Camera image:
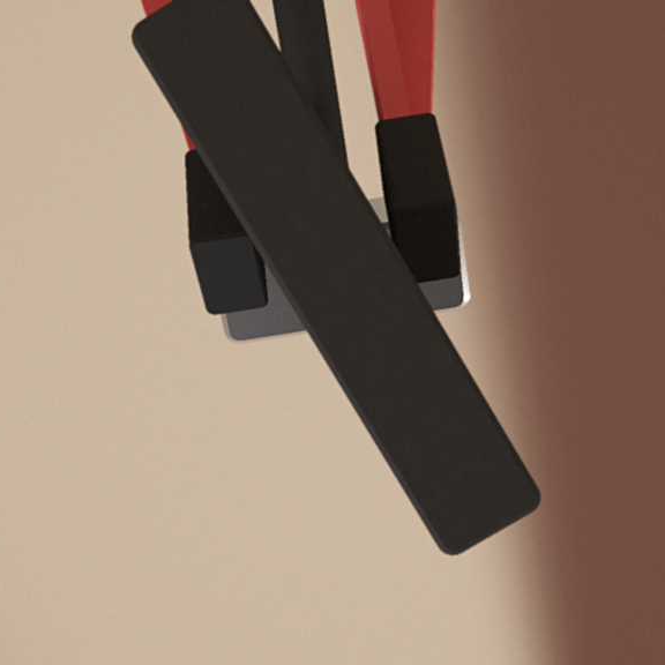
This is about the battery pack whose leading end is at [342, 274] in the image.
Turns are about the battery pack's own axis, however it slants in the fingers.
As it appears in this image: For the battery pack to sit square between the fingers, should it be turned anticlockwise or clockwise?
Clockwise
